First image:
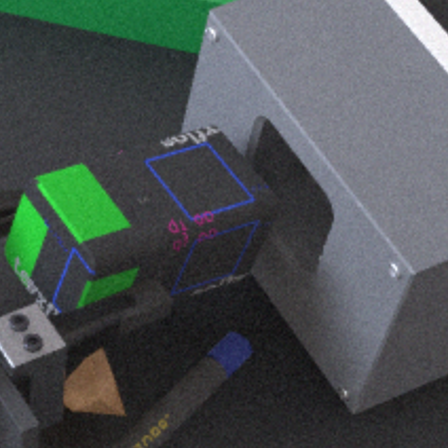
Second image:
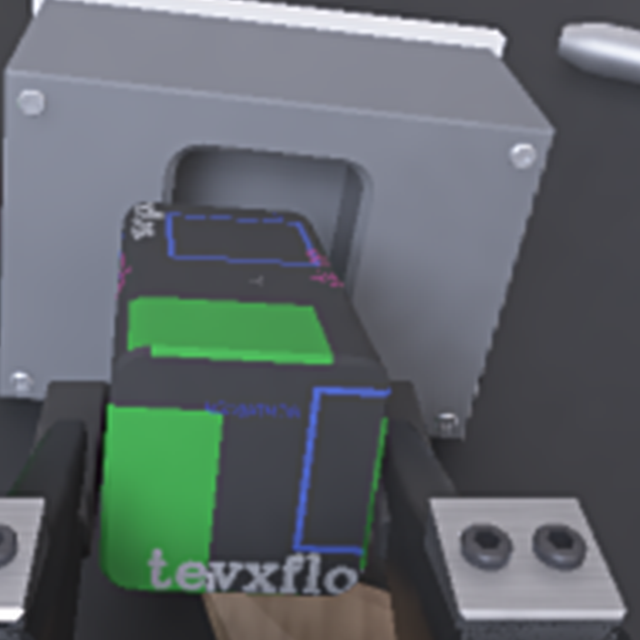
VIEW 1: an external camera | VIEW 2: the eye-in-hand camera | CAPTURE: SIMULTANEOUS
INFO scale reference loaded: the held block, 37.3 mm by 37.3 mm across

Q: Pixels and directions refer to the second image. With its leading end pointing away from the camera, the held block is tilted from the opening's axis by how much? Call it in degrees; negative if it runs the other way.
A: 10

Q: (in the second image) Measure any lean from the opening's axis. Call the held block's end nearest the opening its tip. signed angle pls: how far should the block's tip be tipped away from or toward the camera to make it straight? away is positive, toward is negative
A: -10°

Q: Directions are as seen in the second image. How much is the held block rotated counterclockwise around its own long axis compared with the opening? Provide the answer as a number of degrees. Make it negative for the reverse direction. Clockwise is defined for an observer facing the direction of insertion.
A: 1

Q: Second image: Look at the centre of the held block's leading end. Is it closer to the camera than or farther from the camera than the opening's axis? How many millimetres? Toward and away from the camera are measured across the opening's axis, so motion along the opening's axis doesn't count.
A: Farther, 4.0 mm

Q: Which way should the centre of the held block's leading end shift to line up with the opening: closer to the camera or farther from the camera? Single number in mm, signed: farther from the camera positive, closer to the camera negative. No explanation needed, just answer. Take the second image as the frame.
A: -4.0

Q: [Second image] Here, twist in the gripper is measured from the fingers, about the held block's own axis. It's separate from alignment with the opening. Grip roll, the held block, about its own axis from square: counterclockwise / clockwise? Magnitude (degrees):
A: Clockwise, 5°

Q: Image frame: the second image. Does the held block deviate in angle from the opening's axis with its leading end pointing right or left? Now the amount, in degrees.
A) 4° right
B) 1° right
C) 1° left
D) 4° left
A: D
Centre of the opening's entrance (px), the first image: (284, 199)
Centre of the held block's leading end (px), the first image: (229, 201)
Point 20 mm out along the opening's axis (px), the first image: (227, 221)
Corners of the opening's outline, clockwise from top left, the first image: (261, 114), (333, 208), (306, 282), (239, 190)
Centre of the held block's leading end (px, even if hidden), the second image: (212, 295)
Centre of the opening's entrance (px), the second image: (260, 245)
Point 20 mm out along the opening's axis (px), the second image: (264, 296)
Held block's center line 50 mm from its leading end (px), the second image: (232, 416)
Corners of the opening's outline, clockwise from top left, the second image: (177, 150), (369, 171), (335, 331), (158, 313)
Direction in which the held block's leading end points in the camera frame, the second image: [-0.06, -0.30, 0.95]
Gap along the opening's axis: 12.4 mm
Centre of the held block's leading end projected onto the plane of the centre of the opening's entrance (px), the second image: (212, 263)
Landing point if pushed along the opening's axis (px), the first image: (264, 187)

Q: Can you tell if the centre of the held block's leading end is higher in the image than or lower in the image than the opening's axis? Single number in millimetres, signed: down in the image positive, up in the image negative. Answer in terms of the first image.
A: -5.4
